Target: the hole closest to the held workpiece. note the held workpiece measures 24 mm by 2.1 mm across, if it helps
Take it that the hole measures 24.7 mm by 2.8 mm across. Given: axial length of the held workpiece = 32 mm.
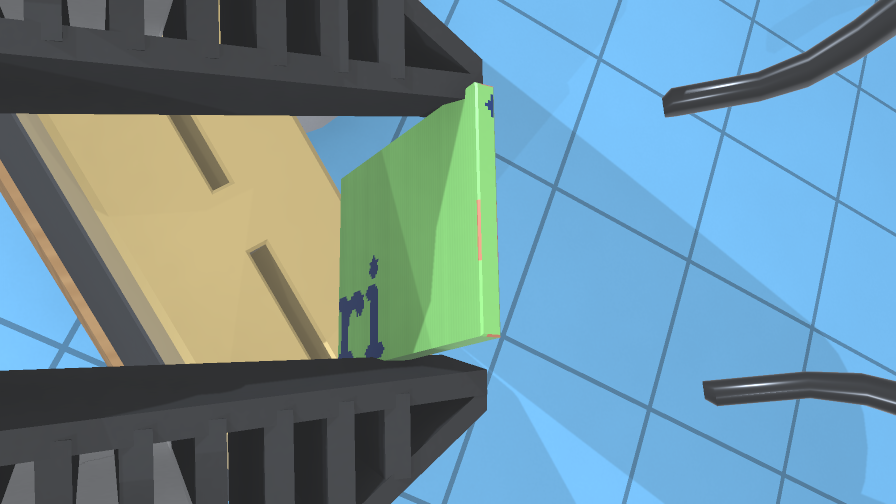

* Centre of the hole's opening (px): (299, 318)
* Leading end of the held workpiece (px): (346, 274)
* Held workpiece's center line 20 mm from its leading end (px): (425, 236)
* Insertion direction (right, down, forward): [-0.42, 0.16, 0.89]
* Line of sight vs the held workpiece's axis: 26°
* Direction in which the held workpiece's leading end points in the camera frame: [-0.50, 0.22, 0.84]
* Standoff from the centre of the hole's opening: 28.9 mm
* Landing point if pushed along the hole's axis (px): (286, 301)
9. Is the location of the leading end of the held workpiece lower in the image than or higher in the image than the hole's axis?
Higher
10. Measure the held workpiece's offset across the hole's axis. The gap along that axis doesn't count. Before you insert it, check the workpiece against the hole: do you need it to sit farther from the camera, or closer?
Farther
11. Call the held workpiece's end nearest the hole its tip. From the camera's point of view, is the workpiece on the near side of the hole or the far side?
The near side.
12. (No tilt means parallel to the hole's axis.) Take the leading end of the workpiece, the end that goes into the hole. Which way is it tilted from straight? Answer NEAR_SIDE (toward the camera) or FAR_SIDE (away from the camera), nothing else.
NEAR_SIDE
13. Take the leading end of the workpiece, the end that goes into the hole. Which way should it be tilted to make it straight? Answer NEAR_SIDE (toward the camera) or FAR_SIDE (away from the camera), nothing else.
FAR_SIDE
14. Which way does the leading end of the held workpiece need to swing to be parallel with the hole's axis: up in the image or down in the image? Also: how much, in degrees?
Up, 1°
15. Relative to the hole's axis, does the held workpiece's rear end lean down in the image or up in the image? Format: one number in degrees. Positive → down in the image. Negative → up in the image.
-1
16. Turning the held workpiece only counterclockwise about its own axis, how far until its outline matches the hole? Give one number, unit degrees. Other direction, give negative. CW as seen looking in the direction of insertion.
34
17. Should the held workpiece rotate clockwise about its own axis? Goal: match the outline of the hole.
No
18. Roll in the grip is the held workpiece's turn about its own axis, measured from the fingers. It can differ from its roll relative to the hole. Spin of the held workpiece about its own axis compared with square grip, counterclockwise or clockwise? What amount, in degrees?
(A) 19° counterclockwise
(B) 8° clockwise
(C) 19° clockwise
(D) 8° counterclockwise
B
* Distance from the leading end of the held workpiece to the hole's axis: 3.3 mm
